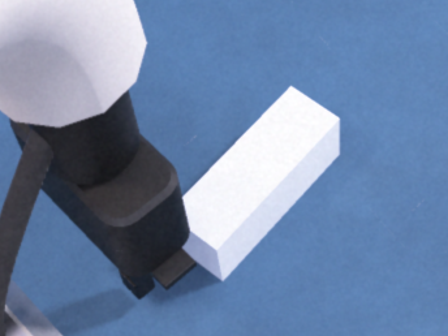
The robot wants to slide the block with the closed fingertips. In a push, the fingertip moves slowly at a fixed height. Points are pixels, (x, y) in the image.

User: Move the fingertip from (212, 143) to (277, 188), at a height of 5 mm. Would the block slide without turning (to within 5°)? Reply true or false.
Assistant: false
